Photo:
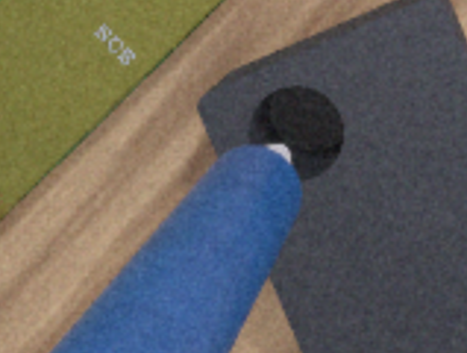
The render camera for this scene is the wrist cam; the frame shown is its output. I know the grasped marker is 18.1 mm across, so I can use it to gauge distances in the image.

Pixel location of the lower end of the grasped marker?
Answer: (284, 146)

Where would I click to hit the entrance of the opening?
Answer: (296, 133)

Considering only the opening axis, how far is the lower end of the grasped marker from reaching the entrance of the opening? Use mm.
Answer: 8 mm

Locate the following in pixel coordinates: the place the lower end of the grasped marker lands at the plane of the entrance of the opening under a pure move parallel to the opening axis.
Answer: (290, 136)

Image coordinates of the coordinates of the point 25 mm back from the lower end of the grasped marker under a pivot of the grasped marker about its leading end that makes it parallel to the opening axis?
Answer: (261, 183)

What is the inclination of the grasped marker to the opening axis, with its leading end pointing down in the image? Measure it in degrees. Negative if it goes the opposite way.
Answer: 0

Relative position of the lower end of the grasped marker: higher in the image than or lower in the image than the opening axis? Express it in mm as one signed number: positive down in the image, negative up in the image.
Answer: 1

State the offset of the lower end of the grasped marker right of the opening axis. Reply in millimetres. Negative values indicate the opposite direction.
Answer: -1
